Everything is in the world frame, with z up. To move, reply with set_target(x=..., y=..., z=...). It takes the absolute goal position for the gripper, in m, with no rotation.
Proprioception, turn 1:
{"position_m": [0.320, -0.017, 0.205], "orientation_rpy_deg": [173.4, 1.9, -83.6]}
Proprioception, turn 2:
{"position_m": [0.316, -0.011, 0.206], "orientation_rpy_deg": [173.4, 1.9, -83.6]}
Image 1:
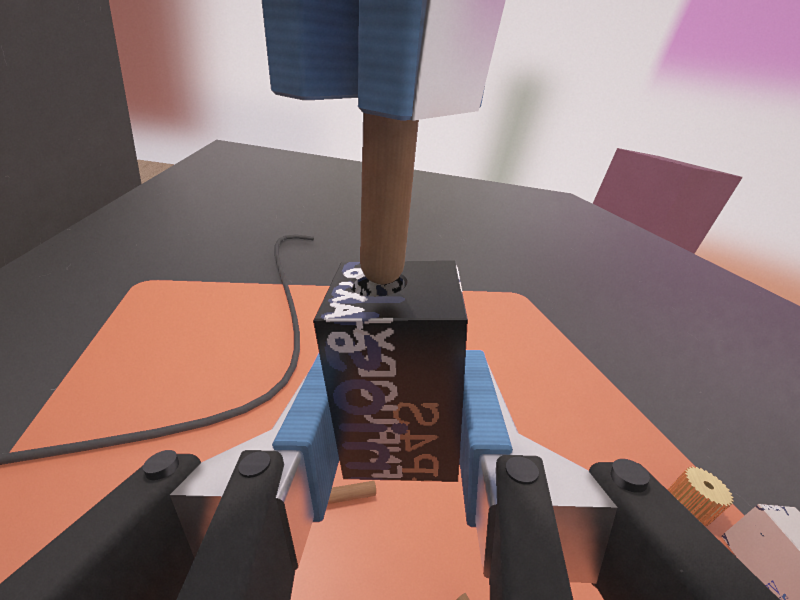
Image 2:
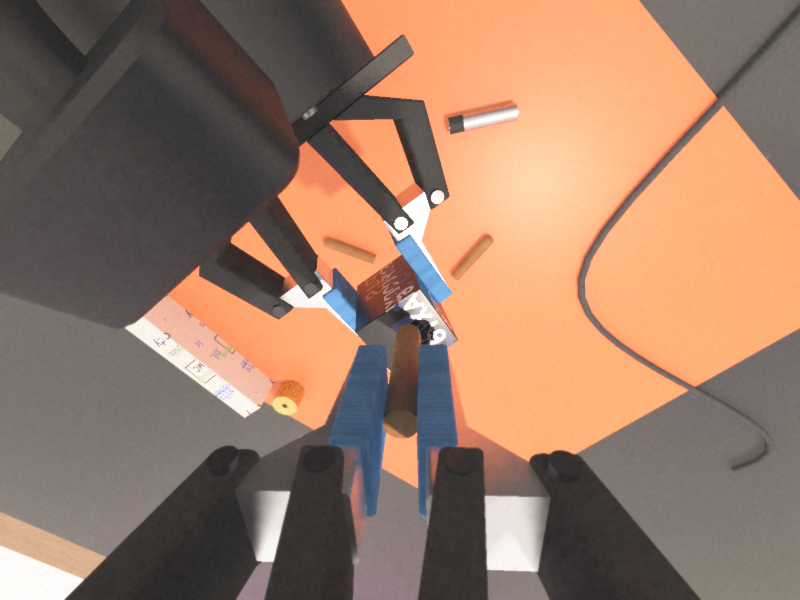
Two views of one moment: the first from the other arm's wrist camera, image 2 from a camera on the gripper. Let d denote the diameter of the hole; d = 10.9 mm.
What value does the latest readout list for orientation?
[173.4, 1.9, -83.6]
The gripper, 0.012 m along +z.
set_target(x=0.316, y=-0.011, z=0.218)
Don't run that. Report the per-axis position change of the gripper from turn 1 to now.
[-0.004, 0.006, 0.001]
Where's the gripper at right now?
[0.316, -0.011, 0.206]
